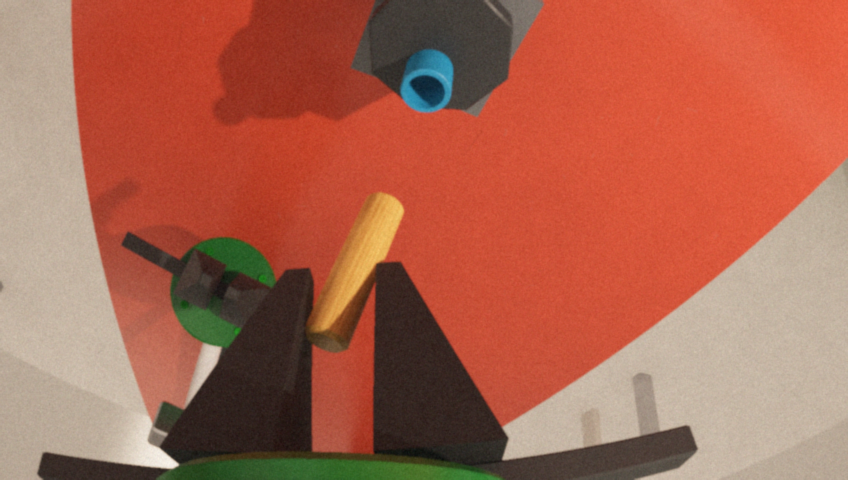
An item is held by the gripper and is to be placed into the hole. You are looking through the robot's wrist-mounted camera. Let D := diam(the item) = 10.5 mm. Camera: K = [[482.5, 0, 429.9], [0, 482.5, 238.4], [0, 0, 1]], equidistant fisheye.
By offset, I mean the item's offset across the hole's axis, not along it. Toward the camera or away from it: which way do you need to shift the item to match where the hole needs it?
Toward

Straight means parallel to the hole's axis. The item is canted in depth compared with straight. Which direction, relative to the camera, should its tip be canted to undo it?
Away from the camera

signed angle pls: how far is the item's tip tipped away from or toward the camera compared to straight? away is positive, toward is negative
-5°

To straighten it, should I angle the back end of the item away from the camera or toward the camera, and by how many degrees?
Toward the camera, 5 degrees

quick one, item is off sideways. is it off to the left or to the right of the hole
to the left

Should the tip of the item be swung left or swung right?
It should be swung left.

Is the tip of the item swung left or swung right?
It's swung right.

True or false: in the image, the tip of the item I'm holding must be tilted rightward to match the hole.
False
